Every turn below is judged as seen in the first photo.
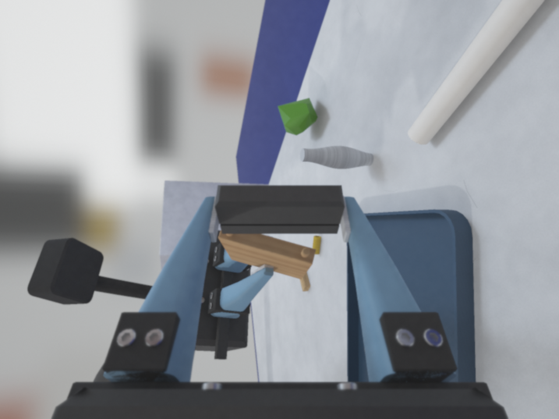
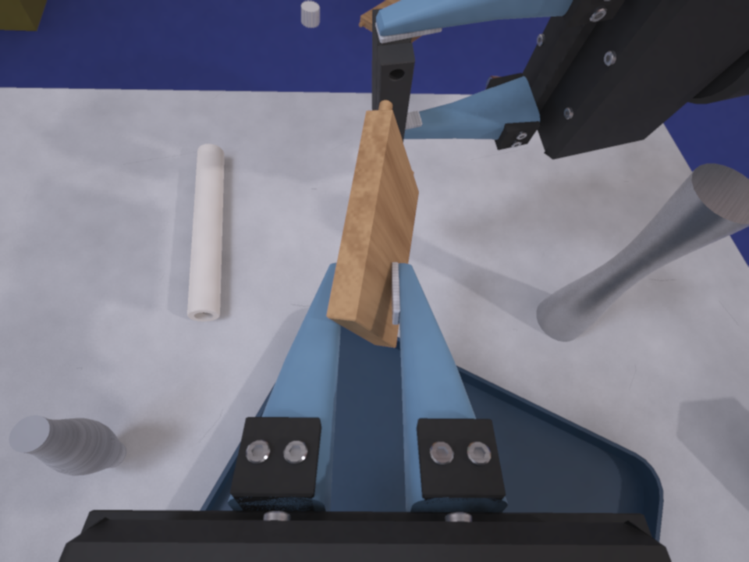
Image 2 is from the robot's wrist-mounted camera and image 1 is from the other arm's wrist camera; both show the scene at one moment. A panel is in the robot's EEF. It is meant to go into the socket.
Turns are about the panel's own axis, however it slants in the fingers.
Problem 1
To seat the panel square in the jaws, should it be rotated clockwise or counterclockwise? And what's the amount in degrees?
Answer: 15 deg counterclockwise
